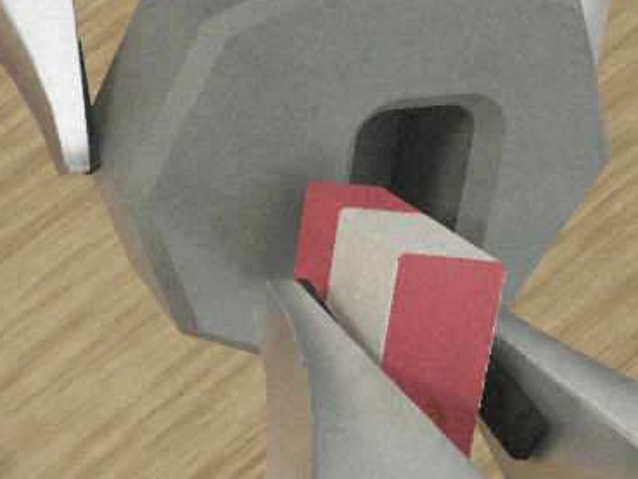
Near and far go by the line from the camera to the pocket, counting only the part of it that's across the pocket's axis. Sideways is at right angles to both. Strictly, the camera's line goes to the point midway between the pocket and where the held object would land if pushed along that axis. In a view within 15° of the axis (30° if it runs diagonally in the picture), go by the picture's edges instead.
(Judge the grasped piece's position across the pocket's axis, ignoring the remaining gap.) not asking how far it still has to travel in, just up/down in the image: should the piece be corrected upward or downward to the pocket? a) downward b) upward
b

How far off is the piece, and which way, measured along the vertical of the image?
9.6 mm toward the bottom

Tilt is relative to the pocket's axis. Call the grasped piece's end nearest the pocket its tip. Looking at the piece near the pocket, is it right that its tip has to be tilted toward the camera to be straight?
Yes

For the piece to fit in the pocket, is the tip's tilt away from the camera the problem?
Yes

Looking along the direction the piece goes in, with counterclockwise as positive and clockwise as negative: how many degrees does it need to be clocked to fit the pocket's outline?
5.5°

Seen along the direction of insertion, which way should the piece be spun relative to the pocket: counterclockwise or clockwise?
It should be spun counterclockwise.

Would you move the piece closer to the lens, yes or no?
No
